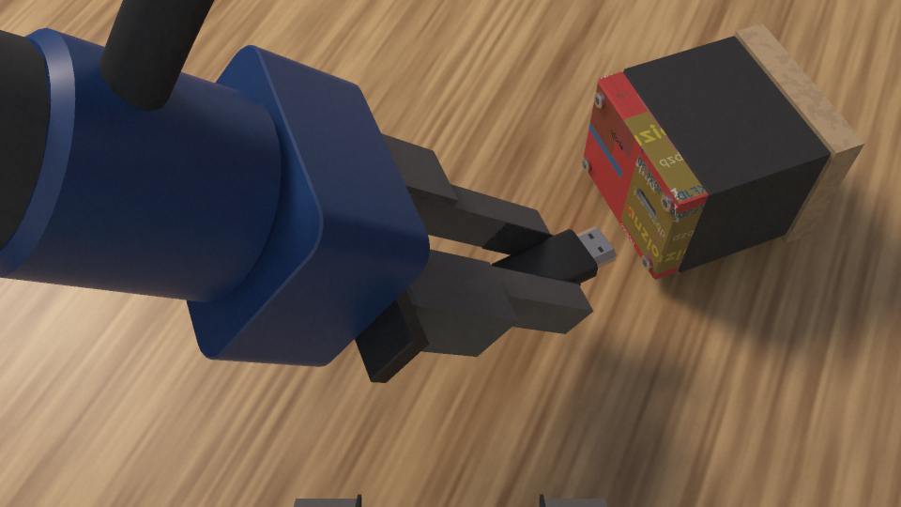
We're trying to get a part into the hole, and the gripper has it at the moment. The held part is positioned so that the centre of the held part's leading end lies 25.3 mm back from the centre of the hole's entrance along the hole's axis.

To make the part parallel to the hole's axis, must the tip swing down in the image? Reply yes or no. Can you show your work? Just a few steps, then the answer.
Tip at x=605, y=241
20 mm back along its center line: x=555, y=264
If it were straight, that would be at x=552, y=259
The difference has a component of 5.4 px down in the image
At about 2.95 px/mm, that's 5.4 / 2.95 = 1.8 mm
Its back end leans asin(1.8 / 20) = 5° that way, so its tip points up in the image
Answer: yes
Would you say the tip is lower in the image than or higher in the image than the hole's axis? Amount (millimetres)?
lower, 7.9 mm
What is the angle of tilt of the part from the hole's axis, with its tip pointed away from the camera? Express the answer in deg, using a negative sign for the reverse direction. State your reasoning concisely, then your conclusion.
If it were straight, the part would be seen about 69° from end-on
It's seen about 66° from end-on
Its back end leans 69 - 66 = 3° closer to the camera, so its tip points farther from the camera
Answer: 3
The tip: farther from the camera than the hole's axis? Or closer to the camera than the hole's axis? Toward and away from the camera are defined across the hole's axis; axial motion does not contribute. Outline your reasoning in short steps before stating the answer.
Tip at x=605, y=241, hole at x=646, y=204
Gap along the axis ≈ 25.3 mm
Pushed straight in, it lands at x=670, y=219
Its miss has a component of 16.8 px closer to the camera
Scale that way ≈ 1.21 px/mm
Offset = 16.8 / 1.21 = 13.9 mm
Answer: closer
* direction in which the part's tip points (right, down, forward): [0.89, -0.39, 0.25]
